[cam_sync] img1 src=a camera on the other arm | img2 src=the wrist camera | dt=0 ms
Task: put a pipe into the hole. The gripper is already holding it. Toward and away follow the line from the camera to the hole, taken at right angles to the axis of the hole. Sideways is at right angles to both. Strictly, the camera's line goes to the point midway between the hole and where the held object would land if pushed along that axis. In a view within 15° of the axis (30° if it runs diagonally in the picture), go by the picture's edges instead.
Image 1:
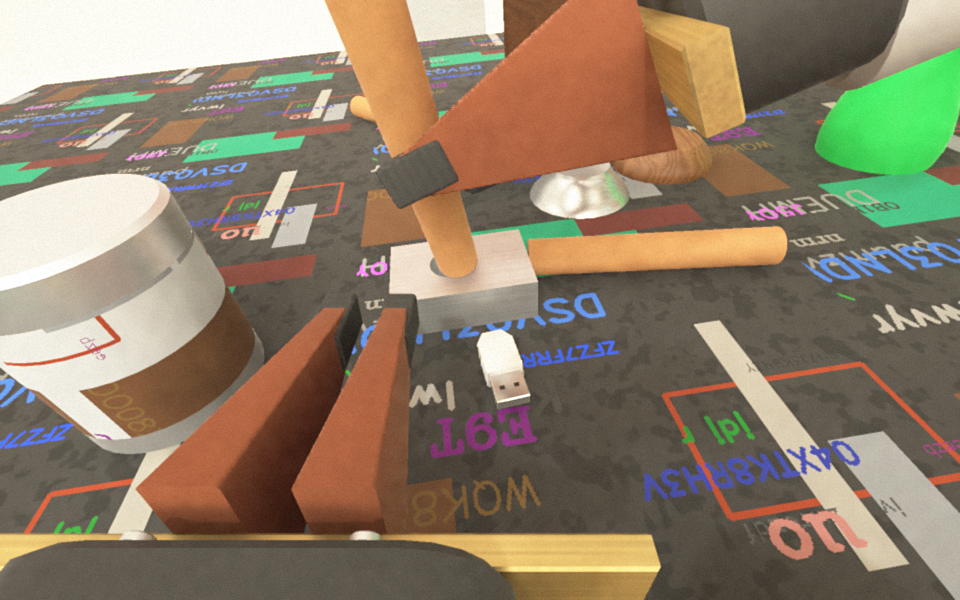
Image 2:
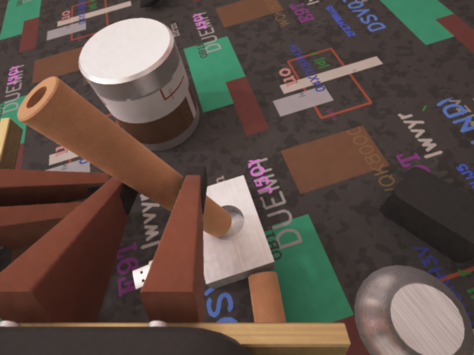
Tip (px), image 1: (457, 260)
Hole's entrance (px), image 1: (453, 262)
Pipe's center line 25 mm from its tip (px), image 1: (444, 222)
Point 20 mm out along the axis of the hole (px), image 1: (447, 222)
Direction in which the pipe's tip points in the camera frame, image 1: [0.14, 0.47, 0.87]
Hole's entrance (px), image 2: (227, 220)
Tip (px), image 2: (219, 223)
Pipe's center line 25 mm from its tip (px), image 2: (196, 207)
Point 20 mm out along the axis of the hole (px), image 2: (222, 208)
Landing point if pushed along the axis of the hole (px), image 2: (220, 225)
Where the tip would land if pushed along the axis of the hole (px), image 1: (458, 268)
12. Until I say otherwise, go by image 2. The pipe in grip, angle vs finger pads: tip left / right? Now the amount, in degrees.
26.2° right
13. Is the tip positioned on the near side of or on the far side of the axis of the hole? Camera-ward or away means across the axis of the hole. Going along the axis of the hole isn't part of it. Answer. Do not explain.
Near side
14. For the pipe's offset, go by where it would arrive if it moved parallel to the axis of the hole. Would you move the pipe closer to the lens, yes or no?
No
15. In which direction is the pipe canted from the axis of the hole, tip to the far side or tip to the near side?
Near side
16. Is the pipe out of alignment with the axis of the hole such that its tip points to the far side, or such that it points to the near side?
Near side
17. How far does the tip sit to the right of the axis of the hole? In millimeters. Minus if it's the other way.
-5
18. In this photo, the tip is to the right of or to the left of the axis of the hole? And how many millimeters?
5 mm left
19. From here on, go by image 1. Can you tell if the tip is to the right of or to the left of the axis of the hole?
Right
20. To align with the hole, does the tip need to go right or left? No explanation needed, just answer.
Left
